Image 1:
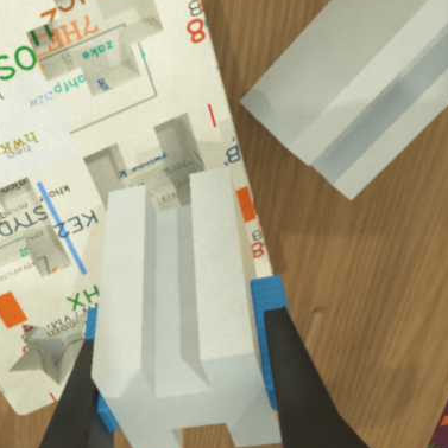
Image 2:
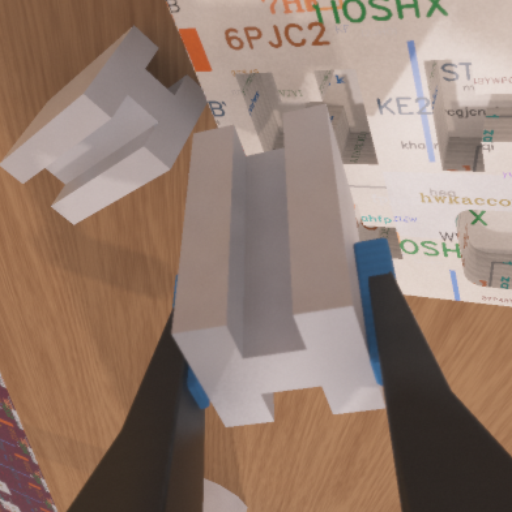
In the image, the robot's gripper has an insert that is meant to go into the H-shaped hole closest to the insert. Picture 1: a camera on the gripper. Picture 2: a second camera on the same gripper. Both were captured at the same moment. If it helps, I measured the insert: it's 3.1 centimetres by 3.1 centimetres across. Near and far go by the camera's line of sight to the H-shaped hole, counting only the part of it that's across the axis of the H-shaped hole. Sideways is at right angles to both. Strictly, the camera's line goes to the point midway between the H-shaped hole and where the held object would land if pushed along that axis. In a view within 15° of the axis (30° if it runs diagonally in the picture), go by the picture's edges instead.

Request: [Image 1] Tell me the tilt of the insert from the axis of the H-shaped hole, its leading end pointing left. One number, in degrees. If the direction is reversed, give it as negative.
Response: -19

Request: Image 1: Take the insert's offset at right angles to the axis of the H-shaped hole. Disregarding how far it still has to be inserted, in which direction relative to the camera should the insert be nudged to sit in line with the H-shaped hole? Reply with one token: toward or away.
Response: toward

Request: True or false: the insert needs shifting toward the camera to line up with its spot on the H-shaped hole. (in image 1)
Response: True

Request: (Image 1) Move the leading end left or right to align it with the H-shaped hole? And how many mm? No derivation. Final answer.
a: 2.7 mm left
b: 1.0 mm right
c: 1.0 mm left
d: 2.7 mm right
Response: c
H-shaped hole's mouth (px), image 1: [151, 178]
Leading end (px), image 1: [183, 223]
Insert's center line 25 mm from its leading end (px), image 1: [186, 295]
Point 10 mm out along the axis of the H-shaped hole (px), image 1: [162, 196]
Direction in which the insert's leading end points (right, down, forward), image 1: [0.06, -0.62, 0.78]
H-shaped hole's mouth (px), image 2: [307, 119]
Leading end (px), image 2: [275, 168]
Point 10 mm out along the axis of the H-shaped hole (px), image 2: [296, 146]
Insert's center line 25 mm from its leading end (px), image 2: [278, 246]
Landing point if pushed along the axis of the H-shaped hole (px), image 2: [299, 111]
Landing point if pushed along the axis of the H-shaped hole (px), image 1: [158, 183]

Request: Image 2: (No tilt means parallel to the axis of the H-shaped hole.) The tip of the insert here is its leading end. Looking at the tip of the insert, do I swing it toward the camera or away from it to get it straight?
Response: Toward

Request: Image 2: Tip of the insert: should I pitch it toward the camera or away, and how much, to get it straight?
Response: Toward, 11°
